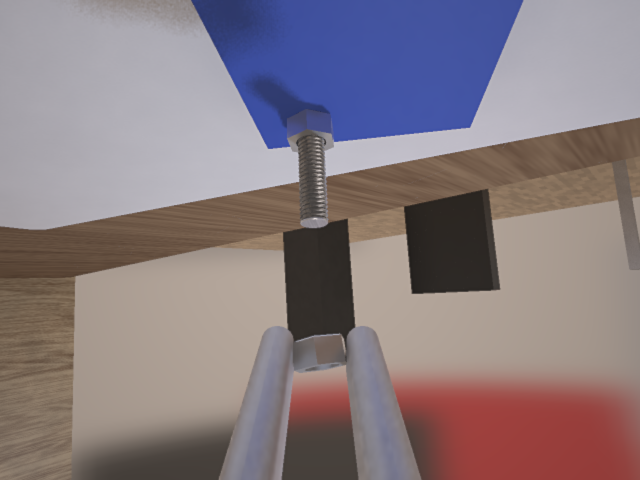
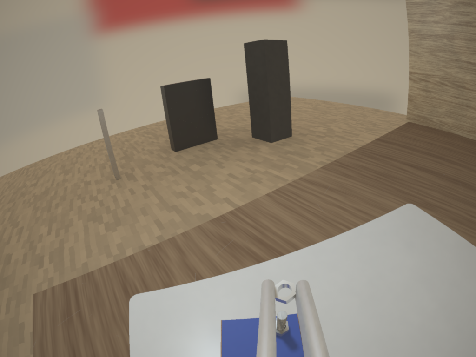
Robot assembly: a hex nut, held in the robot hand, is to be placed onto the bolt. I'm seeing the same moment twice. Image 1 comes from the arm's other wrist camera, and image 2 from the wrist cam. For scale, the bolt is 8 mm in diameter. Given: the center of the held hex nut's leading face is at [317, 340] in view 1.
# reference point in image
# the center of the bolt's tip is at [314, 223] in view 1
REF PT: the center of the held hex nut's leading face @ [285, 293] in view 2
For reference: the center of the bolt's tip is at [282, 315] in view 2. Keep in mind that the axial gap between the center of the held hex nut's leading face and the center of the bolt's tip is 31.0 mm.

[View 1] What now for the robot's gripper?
Tilt the hex nut's tail end 7° left and 8° away from the camera, pivoting on its leading end. Shift the hex nut 3 mm towards the camera. Then guide it straight on.
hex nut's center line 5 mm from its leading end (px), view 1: [320, 360]
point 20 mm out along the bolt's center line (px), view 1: [316, 296]
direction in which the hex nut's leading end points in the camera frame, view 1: [-0.15, -0.90, 0.41]
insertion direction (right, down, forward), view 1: [-0.04, -0.96, 0.29]
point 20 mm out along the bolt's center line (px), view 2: [283, 304]
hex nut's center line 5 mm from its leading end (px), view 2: [284, 291]
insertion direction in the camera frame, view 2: [0.09, 0.81, 0.58]
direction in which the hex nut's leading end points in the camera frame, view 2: [0.22, 0.72, 0.66]
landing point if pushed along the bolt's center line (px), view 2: [282, 312]
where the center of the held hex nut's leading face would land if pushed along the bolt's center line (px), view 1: [313, 226]
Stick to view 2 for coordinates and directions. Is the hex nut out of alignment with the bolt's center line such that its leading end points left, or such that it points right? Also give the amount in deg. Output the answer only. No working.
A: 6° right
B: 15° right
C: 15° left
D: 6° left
A
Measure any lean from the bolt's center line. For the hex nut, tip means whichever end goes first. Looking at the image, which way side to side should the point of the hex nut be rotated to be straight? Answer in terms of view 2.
Left
